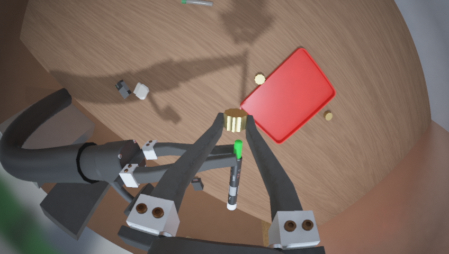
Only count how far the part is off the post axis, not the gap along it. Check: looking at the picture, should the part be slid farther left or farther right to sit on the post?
Farther right
